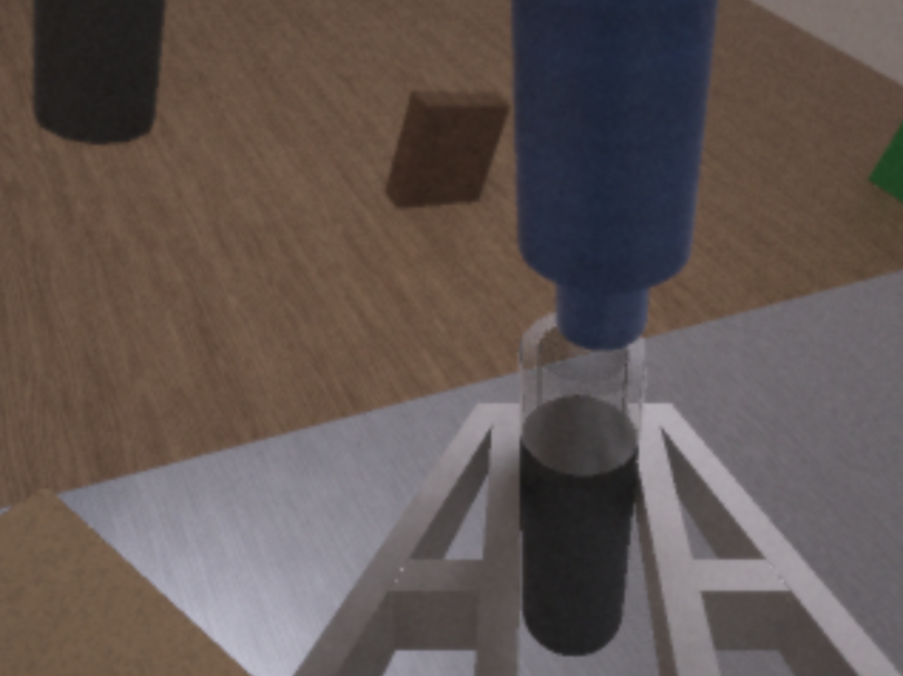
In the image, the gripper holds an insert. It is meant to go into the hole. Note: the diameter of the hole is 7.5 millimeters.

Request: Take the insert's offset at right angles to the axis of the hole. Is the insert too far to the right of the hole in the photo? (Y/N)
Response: Y
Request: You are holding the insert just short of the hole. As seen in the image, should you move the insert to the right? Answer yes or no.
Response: No
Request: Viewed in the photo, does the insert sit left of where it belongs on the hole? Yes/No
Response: No
